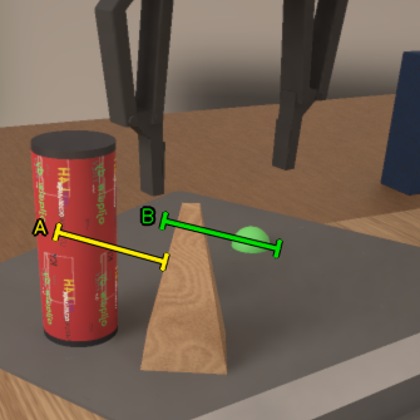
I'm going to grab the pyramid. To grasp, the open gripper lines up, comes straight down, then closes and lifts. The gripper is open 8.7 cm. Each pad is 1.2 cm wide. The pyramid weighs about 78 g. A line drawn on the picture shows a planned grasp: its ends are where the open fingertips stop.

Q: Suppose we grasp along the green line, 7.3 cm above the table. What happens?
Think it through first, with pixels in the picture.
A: Open fingertips: (163, 220) and (277, 248)
Way in: clear.
Between the pads: nothing. They close 1.5 cm to the side of it.
Answer: The fingers miss it, and close on air.
